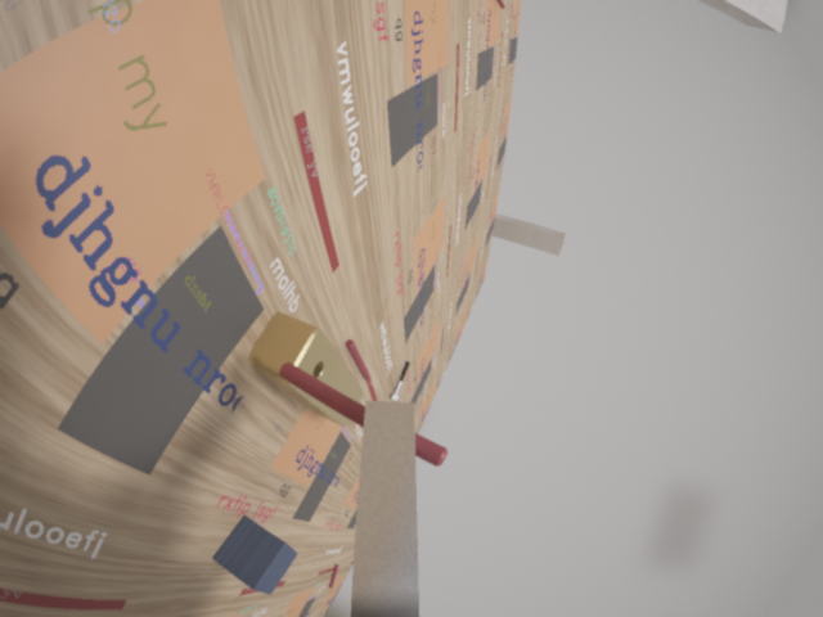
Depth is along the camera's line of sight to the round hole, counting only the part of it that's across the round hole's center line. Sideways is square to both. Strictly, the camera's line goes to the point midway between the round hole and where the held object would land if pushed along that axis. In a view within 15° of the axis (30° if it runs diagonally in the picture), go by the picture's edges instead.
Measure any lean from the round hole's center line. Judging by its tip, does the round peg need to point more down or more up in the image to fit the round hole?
down

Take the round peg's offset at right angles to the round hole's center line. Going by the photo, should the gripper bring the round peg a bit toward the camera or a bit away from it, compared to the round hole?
A bit away from the camera, 25 mm.

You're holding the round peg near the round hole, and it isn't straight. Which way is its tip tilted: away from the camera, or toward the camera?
away

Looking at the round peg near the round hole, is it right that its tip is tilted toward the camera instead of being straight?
No

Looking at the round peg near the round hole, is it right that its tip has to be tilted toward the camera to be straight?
Yes
